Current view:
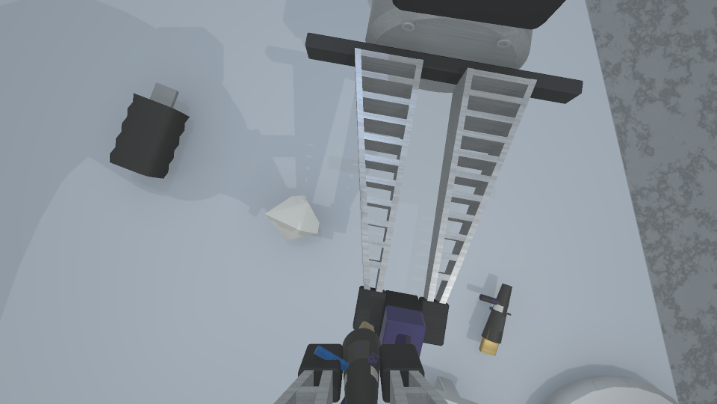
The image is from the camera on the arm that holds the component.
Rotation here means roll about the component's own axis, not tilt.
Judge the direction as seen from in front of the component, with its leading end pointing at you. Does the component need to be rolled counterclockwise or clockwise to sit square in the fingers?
clockwise
